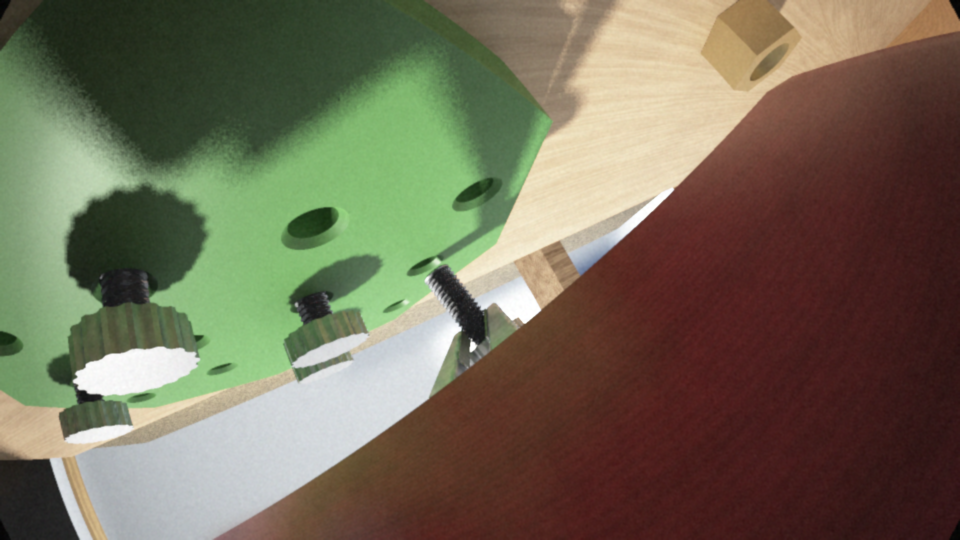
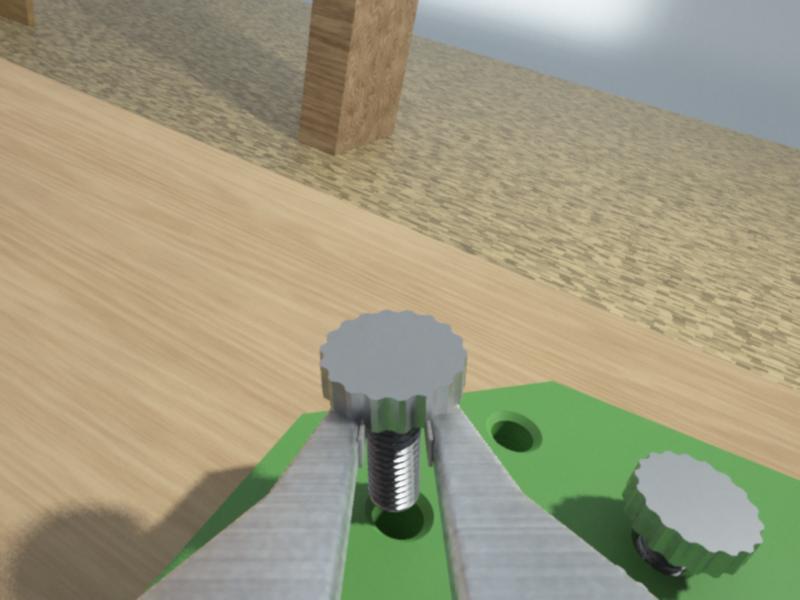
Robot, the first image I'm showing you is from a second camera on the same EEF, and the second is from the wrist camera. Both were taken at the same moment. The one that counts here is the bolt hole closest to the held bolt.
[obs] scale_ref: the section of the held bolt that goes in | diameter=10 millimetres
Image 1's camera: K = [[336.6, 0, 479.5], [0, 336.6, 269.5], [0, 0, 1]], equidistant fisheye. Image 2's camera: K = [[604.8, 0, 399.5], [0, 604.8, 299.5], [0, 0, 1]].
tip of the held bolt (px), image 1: (436, 273)
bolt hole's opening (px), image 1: (425, 265)
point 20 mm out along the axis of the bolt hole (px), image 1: (452, 320)
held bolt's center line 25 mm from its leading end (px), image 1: (483, 333)
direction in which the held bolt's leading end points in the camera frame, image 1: [-0.61, -0.75, 0.24]
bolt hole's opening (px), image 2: (399, 511)
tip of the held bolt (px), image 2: (394, 492)
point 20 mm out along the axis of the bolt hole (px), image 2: (421, 438)
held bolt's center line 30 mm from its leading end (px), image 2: (393, 371)
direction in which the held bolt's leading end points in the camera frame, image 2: [0.00, 0.84, 0.54]
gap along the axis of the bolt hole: 3.6 mm
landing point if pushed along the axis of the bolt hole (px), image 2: (390, 504)
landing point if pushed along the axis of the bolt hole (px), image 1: (431, 263)
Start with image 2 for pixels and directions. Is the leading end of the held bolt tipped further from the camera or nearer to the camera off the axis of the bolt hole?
further
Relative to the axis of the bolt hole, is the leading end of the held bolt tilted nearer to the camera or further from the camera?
further
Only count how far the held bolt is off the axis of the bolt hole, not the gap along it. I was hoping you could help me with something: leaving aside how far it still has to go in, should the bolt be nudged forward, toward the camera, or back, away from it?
forward
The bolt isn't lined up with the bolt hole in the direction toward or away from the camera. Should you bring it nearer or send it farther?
Nearer
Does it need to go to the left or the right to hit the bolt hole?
right
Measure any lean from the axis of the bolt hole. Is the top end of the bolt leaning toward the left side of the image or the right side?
Left side
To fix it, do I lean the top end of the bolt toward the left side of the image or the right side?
Right side
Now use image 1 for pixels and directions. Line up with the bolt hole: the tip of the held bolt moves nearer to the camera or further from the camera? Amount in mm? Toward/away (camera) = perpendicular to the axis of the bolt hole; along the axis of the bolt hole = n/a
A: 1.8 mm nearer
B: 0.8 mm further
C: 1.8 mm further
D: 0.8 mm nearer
D
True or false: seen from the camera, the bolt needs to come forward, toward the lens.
True
